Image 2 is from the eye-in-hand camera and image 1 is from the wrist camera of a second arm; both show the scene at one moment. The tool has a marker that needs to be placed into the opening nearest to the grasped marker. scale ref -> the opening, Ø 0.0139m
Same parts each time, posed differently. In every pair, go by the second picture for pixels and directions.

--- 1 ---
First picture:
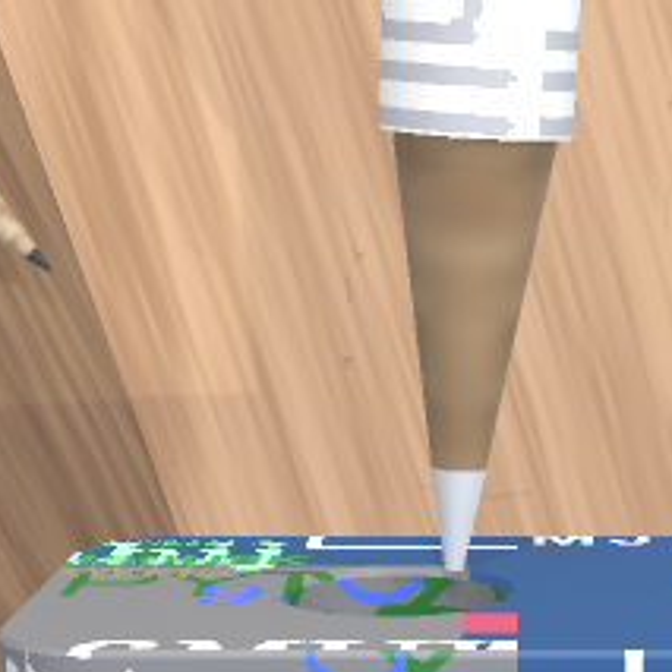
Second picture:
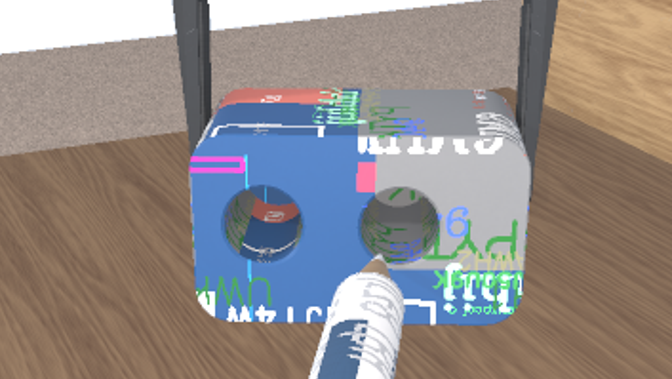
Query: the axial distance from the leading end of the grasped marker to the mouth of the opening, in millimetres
0.2 mm

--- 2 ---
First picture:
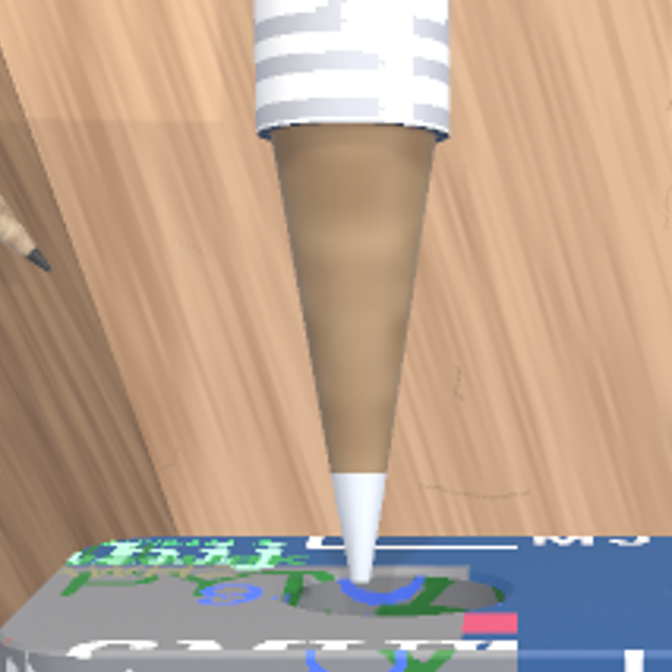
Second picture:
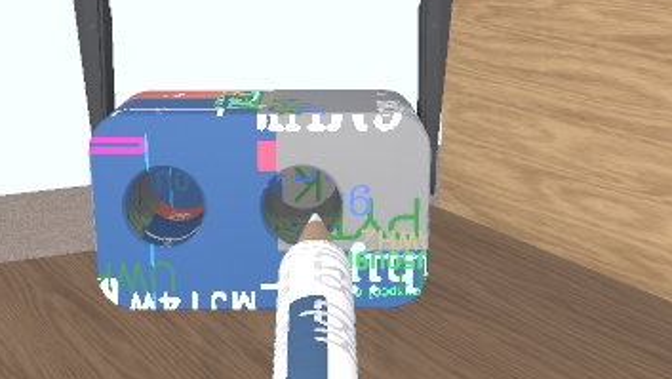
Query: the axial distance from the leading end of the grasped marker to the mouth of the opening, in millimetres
0.2 mm

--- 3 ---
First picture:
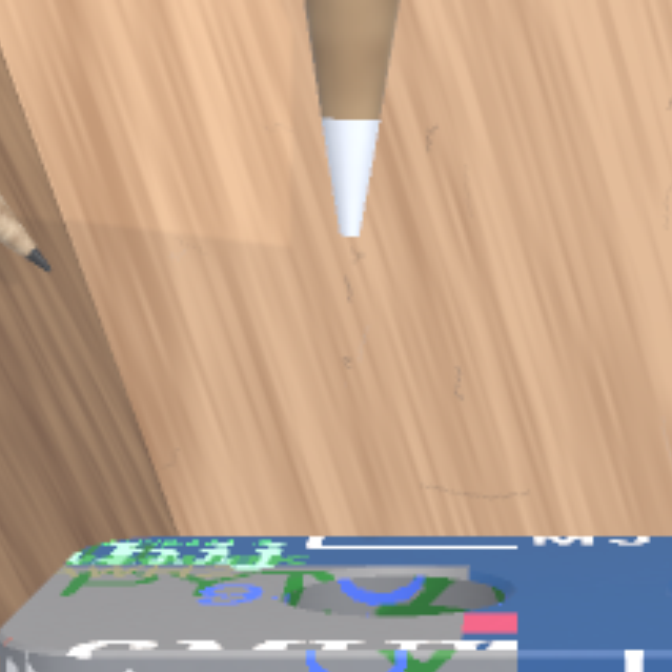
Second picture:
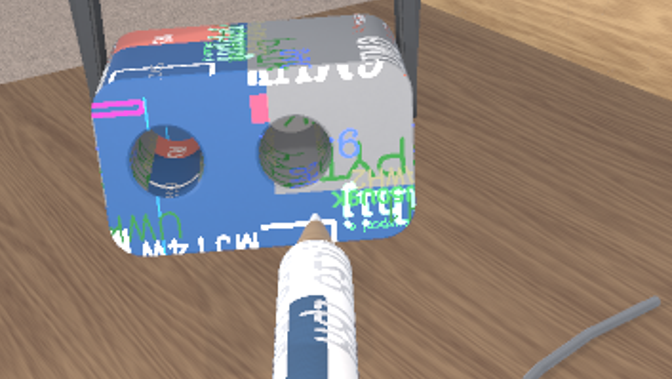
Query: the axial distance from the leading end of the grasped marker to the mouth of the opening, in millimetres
20.7 mm
